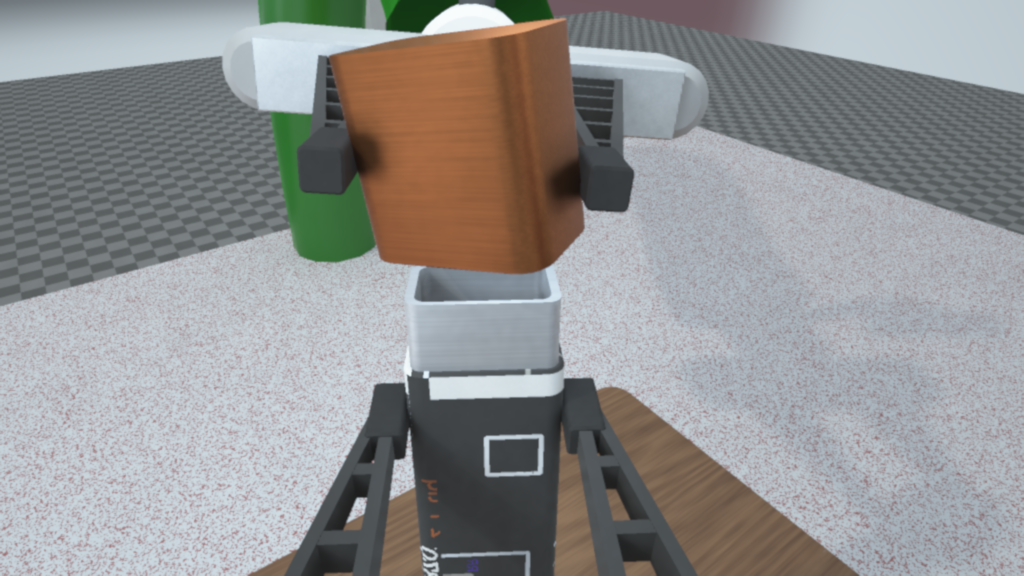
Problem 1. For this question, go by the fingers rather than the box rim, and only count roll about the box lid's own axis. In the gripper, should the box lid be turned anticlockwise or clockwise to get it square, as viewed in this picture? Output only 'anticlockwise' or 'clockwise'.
anticlockwise

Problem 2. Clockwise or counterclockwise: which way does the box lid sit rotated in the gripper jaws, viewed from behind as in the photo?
Clockwise

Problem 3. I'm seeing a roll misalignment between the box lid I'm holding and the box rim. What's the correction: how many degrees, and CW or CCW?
29.4° CCW

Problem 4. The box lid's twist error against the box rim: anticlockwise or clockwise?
The twist error is clockwise.

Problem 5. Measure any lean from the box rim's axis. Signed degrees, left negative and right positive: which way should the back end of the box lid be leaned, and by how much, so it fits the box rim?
+7.8°

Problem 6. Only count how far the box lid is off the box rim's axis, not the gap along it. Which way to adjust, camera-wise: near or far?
Far.

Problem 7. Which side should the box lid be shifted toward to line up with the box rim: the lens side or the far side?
the far side
